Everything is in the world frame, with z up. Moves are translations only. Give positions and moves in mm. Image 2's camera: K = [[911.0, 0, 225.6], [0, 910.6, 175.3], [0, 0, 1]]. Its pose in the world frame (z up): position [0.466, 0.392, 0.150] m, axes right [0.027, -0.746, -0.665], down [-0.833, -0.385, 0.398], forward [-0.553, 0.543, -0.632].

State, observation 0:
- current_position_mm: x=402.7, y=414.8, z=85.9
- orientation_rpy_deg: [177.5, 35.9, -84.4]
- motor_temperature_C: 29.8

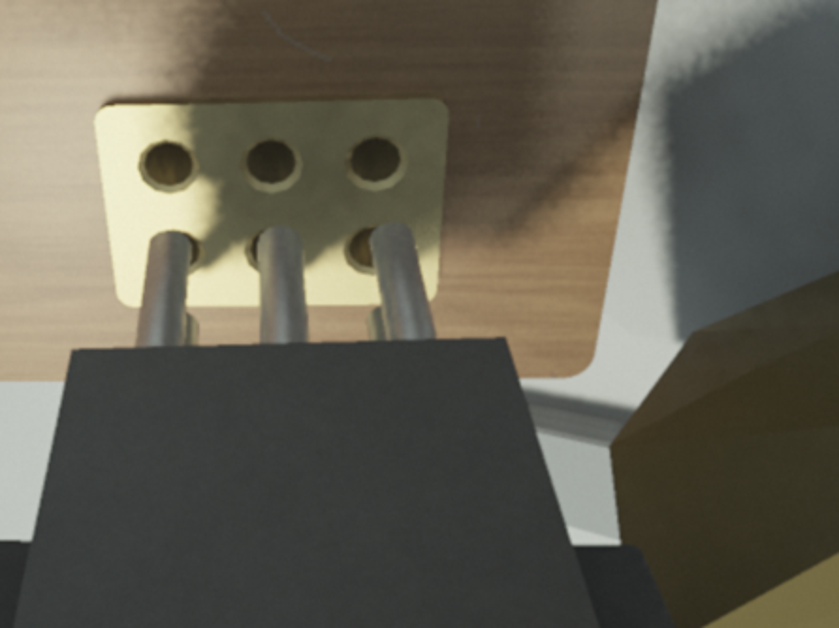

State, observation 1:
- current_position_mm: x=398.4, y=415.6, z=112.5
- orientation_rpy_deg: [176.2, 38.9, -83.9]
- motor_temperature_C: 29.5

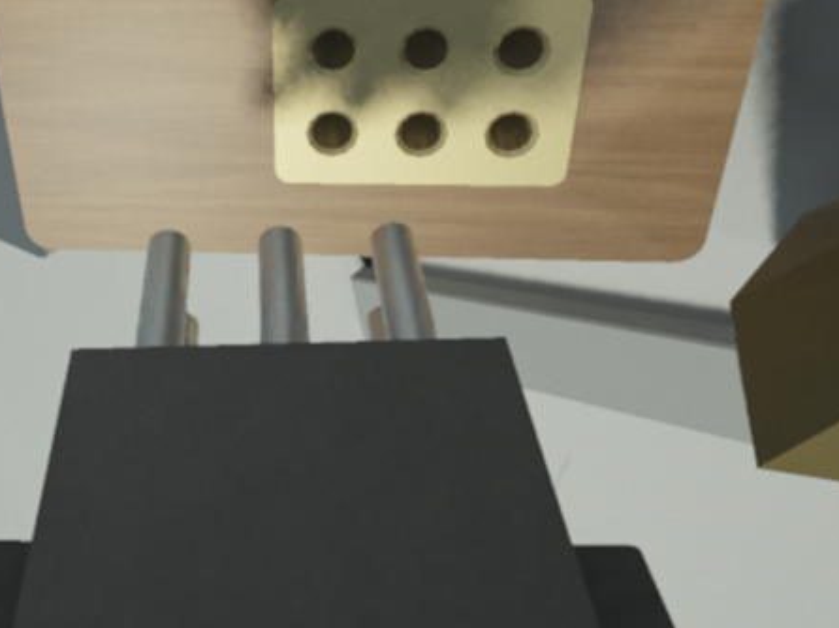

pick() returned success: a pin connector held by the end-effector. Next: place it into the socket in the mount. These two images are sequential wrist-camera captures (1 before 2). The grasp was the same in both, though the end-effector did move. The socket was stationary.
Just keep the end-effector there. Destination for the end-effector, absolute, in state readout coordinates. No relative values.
x=398.4, y=415.6, z=112.5

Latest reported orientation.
[176.2, 38.9, -83.9]
